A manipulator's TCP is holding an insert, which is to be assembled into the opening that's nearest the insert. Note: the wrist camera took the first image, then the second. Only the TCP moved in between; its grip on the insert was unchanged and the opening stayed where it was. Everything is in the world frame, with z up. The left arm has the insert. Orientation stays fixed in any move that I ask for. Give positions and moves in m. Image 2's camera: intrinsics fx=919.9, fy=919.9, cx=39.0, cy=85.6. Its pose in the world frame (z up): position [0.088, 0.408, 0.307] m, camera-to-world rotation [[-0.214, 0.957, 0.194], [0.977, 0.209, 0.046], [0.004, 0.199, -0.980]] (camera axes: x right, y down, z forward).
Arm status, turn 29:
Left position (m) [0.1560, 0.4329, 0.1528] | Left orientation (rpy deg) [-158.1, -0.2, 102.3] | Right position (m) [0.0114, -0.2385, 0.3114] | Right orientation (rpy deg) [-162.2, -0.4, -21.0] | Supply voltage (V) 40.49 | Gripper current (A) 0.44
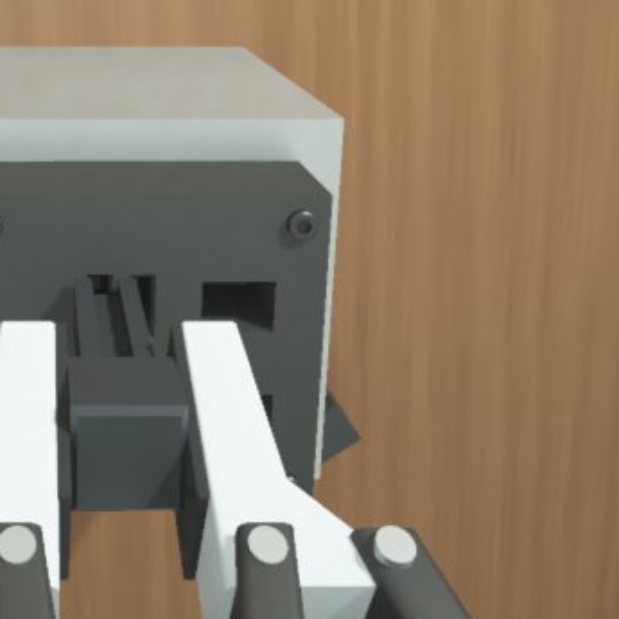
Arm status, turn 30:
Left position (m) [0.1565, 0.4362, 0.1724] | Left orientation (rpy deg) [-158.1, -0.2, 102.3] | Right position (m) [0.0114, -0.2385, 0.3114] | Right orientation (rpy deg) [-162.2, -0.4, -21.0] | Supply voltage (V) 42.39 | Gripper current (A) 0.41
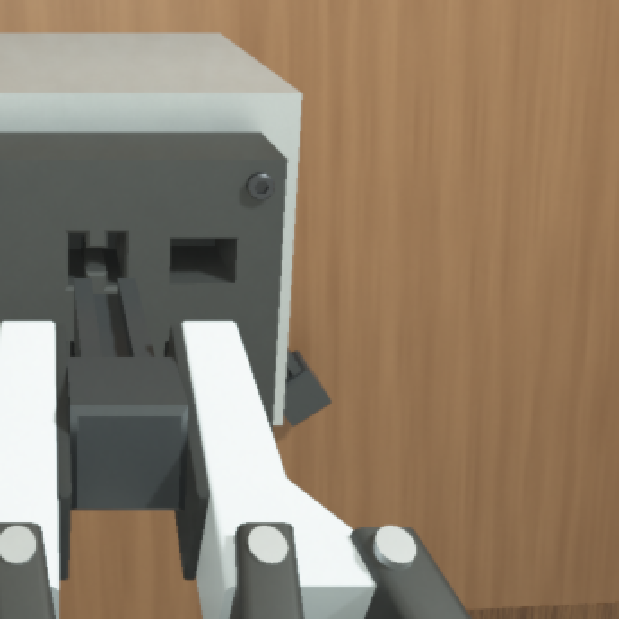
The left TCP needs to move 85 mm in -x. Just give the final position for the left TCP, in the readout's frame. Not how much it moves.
[0.0715, 0.4362, 0.1724]
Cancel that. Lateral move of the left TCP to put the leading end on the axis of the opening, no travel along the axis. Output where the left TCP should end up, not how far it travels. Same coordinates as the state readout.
[0.1562, 0.4361, 0.1724]
